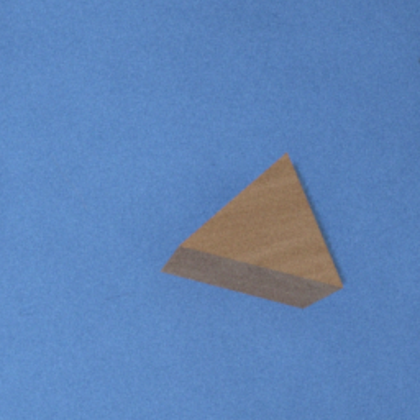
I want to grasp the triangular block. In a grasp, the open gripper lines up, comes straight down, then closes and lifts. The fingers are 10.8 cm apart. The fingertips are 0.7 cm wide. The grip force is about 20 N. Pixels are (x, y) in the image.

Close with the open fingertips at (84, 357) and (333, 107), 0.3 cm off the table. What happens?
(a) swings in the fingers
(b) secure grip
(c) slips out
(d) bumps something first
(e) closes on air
b
